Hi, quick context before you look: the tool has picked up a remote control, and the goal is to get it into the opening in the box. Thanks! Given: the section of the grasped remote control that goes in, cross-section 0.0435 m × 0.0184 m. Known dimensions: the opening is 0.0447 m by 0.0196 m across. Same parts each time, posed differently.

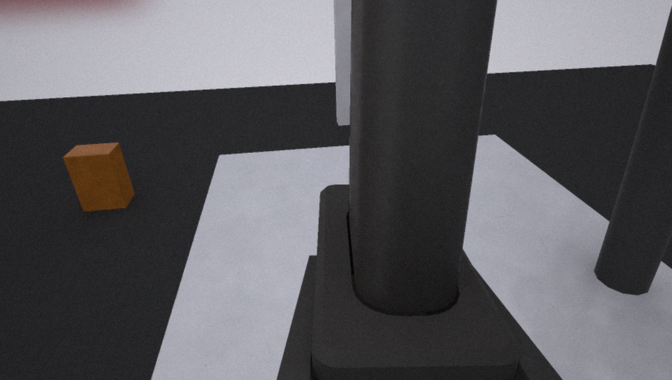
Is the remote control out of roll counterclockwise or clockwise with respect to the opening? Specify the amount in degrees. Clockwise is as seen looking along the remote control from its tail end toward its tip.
0 degrees
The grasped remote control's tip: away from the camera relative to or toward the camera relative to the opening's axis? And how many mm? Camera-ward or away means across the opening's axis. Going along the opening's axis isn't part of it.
0.0 mm
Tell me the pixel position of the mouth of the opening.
(393, 246)
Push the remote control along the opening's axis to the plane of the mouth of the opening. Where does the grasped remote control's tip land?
(393, 246)

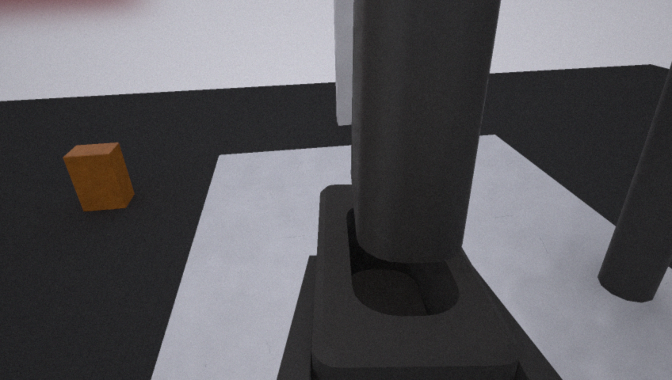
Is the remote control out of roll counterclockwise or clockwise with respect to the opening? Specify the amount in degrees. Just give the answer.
Clockwise, 1 degree
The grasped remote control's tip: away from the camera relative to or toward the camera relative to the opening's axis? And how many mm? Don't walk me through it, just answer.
Away, 0.6 mm
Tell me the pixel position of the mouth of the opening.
(393, 246)
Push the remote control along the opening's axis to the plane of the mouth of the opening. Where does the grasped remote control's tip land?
(394, 245)
